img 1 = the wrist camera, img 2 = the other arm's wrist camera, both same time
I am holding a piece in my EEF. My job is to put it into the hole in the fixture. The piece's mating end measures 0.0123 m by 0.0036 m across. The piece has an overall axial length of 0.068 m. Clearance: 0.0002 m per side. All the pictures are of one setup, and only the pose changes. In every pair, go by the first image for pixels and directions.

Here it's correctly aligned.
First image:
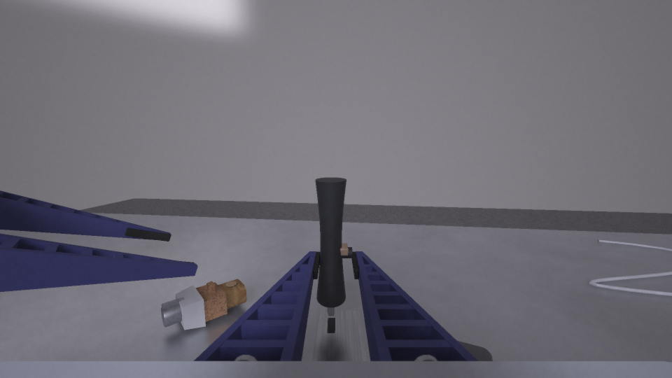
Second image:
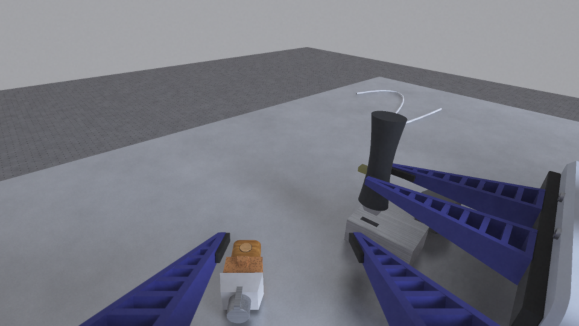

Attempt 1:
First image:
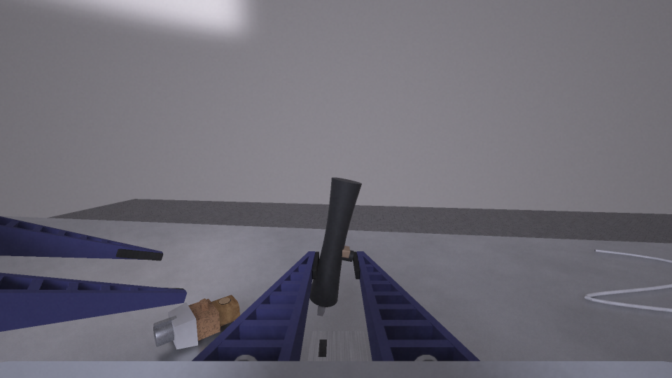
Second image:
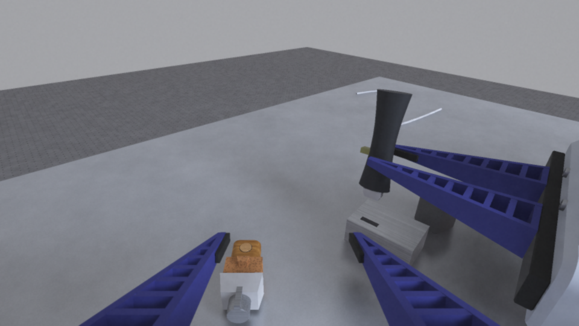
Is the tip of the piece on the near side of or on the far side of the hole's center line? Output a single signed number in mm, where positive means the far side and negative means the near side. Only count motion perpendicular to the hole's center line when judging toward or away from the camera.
1
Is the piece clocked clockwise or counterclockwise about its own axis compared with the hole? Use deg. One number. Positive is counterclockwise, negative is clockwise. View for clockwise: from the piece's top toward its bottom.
0
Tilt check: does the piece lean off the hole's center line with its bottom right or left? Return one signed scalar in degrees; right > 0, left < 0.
-11
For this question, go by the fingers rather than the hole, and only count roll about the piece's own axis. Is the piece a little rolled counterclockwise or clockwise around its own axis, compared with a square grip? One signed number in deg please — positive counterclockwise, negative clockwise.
0

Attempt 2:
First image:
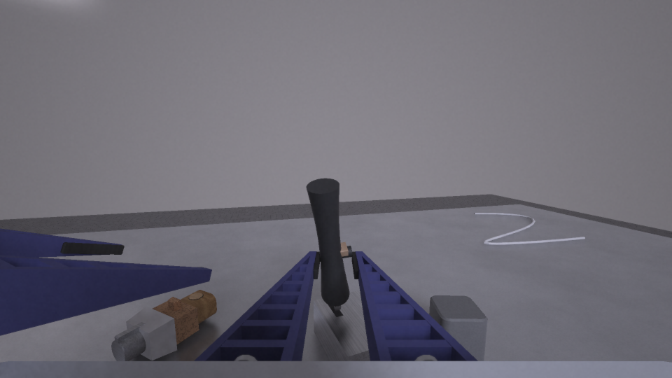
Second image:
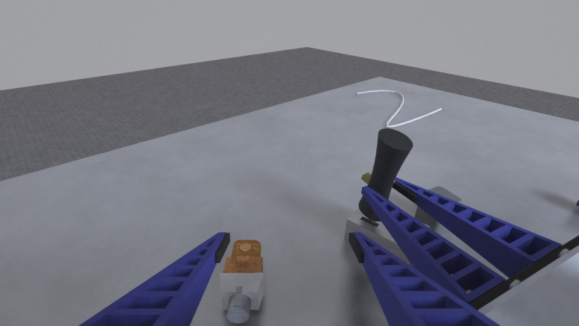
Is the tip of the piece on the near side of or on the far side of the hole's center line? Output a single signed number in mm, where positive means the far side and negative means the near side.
1
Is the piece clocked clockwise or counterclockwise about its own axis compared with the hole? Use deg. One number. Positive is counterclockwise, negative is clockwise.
-16
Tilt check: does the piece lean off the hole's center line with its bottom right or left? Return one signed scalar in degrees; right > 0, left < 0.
5
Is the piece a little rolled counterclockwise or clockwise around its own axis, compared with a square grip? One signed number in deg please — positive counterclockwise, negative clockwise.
8

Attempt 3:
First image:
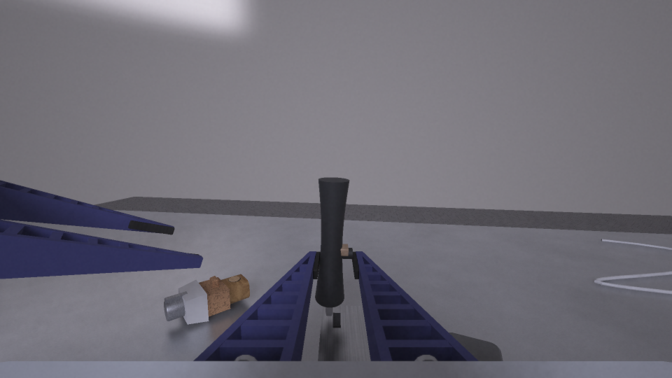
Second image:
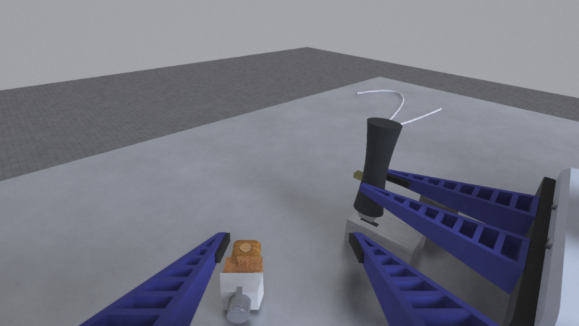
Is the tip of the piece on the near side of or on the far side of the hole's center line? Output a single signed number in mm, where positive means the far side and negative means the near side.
1
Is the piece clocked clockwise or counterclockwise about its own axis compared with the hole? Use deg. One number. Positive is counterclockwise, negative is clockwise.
0
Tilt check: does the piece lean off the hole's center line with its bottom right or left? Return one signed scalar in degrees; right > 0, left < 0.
-2
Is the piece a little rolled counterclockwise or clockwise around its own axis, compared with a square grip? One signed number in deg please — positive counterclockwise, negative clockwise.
0
